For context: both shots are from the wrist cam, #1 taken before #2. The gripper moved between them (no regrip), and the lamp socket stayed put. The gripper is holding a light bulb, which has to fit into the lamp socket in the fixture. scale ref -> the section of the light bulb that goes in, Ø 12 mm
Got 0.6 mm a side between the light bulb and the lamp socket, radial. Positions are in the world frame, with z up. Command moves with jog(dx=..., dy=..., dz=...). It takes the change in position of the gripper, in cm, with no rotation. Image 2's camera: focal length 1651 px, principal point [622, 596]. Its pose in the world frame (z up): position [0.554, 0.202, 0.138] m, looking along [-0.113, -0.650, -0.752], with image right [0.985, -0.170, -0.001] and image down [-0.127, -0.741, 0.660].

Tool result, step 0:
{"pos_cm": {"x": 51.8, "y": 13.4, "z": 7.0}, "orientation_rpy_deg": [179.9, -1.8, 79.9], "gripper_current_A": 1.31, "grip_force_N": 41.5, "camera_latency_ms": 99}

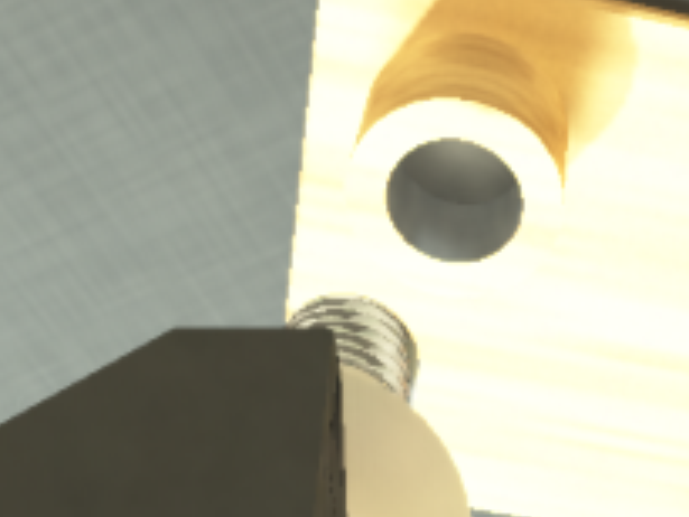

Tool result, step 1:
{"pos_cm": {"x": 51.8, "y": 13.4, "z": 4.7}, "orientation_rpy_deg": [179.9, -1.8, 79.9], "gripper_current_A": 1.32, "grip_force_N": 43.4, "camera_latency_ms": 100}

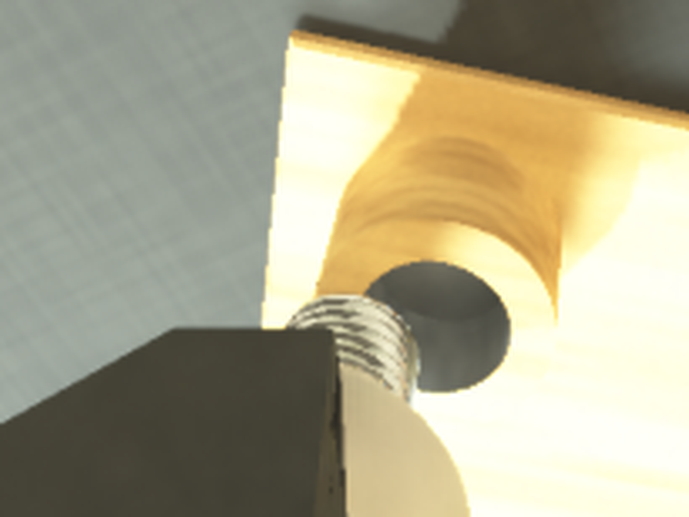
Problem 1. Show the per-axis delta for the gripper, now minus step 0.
{"x": 0.0, "y": 0.0, "z": -2.3}

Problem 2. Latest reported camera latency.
100 ms

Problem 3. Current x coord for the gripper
51.8

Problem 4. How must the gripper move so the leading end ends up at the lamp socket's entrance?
jog(dx=0.7, dy=-0.1, dz=-0.4)
